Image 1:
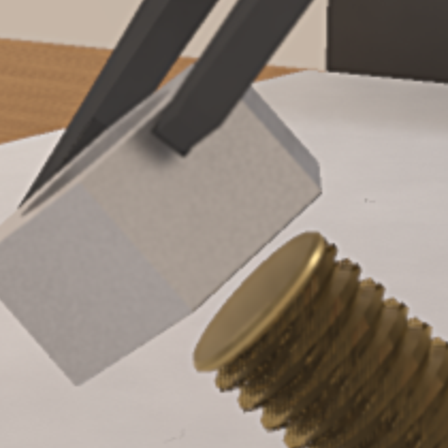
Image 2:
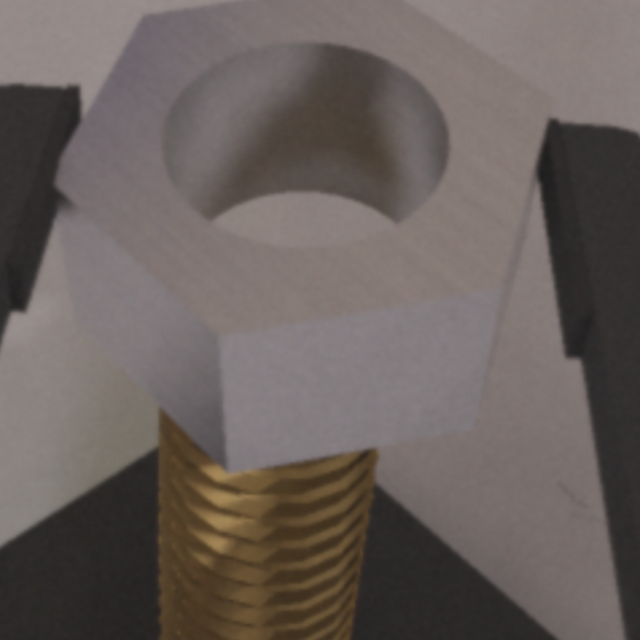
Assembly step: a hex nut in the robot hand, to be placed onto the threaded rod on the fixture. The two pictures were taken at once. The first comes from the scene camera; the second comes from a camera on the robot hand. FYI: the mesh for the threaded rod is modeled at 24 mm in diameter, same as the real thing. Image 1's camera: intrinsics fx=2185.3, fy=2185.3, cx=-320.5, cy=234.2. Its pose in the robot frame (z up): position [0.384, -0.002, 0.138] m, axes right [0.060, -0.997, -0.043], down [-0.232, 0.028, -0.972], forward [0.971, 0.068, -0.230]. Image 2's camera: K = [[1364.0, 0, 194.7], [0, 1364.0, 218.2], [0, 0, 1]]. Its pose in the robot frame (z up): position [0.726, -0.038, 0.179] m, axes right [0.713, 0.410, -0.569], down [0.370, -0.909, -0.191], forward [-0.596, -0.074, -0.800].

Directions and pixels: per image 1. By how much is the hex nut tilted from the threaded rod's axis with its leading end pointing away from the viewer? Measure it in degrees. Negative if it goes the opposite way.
-2

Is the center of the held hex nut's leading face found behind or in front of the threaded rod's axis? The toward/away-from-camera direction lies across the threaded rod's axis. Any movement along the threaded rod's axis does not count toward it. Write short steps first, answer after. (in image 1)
Image 1: leading end at (200, 274), threaded rod at (252, 296)
Image 2: leading end at (302, 285), threaded rod at (275, 337)
Let g be the gap along the axis, d the offset away from image 1's camera, and s the offset downward in image 1
s ≈ 2.0 mm
In image 1 it looks 6.6 mm out along the axis: 0.98 g + 0.2 d = 6.6
In image 2 it looks 2.3 mm across the axis (right is positive): 0.82 d + 0.57 s = 2.3
Solving: g = 6.4 mm, d = 1.4 mm
Answer: Behind

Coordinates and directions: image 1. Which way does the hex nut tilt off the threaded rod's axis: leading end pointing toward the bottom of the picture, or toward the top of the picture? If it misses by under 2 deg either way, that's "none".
Down

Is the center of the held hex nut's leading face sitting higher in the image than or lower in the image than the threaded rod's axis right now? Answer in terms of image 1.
Lower
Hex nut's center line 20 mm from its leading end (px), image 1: (96, 155)
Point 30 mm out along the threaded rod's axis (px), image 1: (71, 142)
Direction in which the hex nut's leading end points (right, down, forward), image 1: [0.66, 0.75, -0.03]
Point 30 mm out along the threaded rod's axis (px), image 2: (291, 91)
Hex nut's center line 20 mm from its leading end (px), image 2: (304, 140)
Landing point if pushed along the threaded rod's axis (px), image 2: (298, 332)
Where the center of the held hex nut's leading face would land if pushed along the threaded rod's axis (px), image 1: (239, 307)

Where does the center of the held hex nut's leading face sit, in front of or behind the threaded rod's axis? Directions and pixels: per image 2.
Behind

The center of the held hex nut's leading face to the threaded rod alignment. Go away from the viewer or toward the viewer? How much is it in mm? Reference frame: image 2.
Toward, 0.9 mm
